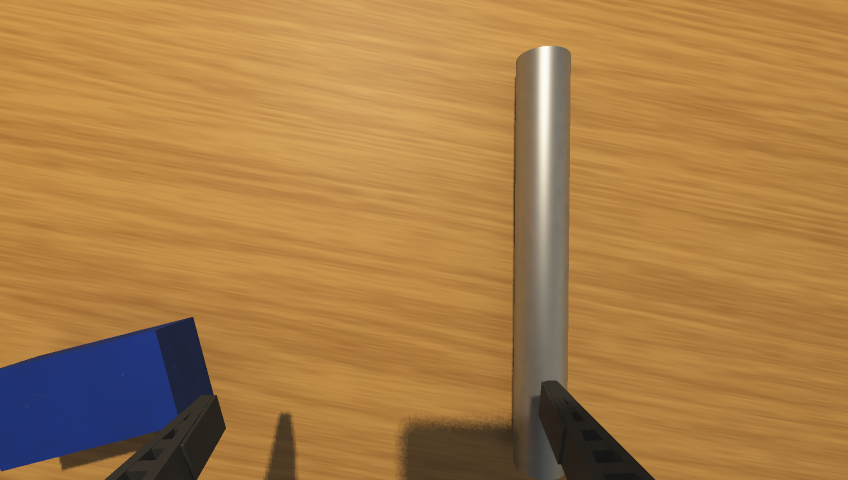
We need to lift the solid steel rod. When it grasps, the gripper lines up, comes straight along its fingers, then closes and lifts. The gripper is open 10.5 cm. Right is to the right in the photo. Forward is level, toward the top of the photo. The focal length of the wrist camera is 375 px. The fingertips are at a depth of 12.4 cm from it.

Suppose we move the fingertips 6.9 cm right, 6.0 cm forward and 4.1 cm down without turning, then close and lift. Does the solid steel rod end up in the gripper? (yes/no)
yes
